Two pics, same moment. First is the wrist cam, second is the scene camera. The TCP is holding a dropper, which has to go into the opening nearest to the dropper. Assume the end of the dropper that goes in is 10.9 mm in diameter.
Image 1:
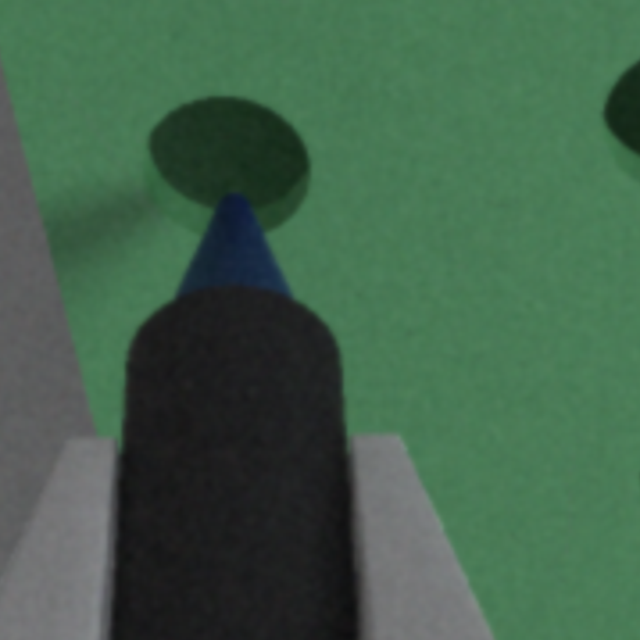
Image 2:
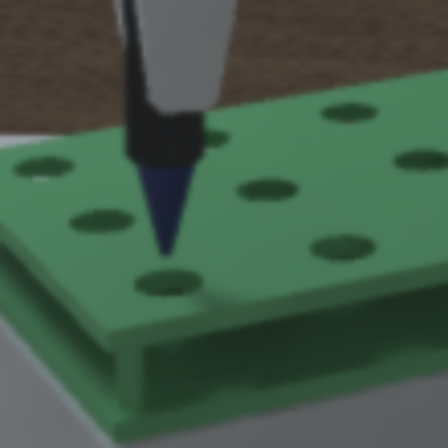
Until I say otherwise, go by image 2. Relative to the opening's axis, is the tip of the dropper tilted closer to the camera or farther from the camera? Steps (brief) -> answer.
If it were straight, the dropper would be seen about 68° from end-on
It's seen about 73° from end-on
Its rear end leans 73 - 68 = 5° farther from the camera, so its tip points closer to the camera
=> Closer

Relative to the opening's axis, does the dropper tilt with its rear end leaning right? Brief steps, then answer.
Tip at (166, 254)
20 mm back along its center line: (165, 140)
If it were straight, that would be at (160, 143)
The difference has a component of 5.7 px right
At about 5.93 px/mm, that's 5.7 / 5.93 = 1.0 mm
Its rear end leans asin(1.0 / 20) = 3° that way, so its tip points left
=> Yes

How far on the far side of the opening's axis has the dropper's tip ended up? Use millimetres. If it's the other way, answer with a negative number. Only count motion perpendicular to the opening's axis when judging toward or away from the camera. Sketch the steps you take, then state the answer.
Image 2: tip at (166, 254), opening at (169, 282)
Image 1: tip at (233, 205), opening at (226, 169)
Let g be the gap along the axis, d the offset away from image 2's camera, and s the offset to the right in image 2
s ≈ -0.2 mm
In image 2 it looks 4.8 mm out along the axis: 0.92 g + 0.38 d = 4.8
In image 1 it looks 0.9 mm across the axis (right is positive): 1.0 d - 0.05 s = 0.9
Solving: g = 4.8 mm, d = 0.9 mm
=> 0.9
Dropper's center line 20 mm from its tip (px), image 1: (233, 394)
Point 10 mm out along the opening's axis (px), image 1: (214, 246)
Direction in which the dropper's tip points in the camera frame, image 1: [0.00, -0.57, 0.82]
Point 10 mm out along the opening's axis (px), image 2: (166, 228)
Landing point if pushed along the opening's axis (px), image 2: (167, 280)
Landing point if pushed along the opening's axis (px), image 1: (239, 169)

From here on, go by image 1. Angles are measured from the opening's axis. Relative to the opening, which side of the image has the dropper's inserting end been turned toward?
Left

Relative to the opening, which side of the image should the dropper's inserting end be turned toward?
Right
